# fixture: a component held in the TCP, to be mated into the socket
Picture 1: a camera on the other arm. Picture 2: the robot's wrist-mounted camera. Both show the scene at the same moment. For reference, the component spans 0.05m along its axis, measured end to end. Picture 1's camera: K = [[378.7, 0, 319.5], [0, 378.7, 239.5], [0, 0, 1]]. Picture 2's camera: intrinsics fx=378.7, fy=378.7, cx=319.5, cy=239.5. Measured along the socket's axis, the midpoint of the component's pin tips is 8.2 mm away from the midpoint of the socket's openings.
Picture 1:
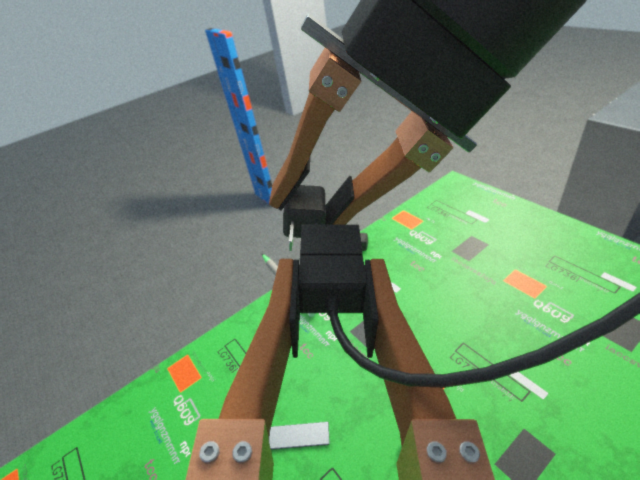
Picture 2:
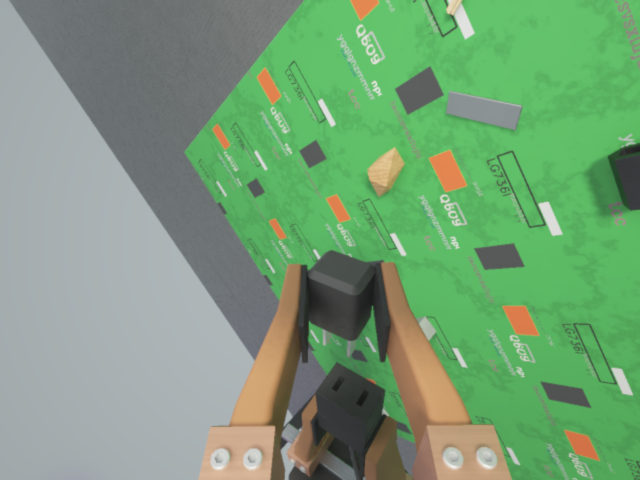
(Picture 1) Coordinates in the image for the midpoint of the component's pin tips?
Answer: [302, 247]
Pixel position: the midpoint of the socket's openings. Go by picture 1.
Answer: [330, 239]
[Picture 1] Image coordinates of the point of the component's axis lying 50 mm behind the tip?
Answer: [305, 197]
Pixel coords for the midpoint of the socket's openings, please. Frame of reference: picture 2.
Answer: [350, 390]
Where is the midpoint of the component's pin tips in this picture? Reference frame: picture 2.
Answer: [339, 346]
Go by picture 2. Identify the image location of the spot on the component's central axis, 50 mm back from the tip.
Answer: [342, 267]
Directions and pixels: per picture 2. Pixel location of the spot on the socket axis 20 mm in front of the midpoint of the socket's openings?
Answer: [350, 367]
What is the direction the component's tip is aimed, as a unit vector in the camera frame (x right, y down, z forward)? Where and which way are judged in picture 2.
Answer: [0.01, 0.79, 0.61]
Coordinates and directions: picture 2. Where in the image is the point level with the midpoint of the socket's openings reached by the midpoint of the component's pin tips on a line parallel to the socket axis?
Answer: [339, 355]
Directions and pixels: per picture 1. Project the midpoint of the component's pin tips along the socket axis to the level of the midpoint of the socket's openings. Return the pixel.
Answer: [302, 258]
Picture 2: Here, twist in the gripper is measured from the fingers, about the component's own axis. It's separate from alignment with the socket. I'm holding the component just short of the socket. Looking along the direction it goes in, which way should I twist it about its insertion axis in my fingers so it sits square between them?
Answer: Counterclockwise
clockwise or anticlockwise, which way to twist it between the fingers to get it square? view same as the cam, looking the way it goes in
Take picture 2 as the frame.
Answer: anticlockwise
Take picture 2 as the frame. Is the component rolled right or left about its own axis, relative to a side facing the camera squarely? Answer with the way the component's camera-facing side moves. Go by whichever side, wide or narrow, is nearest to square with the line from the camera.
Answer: left
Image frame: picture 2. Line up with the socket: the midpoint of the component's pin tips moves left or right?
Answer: right
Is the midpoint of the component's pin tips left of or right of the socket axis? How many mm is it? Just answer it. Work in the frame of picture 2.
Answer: left, 5.0 mm
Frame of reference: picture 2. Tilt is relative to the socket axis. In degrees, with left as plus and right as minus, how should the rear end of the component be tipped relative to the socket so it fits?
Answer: +2°
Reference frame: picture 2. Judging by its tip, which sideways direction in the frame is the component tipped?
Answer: Left
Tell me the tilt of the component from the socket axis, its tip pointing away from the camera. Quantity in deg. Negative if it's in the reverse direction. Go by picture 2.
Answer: -4
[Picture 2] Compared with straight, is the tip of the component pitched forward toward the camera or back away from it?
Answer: The tip is pitched forward toward the camera.
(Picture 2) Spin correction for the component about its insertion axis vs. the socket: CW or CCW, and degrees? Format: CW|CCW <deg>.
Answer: CW 4
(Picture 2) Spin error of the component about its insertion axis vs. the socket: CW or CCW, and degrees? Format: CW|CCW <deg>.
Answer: CCW 4
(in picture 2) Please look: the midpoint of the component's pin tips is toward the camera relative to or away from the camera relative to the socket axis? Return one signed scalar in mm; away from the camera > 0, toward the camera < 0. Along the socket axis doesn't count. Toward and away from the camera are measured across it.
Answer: 17.5
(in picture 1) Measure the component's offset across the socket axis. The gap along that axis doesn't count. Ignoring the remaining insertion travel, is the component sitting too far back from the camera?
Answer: Yes.
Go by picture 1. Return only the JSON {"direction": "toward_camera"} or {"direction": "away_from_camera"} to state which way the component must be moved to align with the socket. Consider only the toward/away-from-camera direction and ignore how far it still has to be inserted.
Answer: {"direction": "toward_camera"}
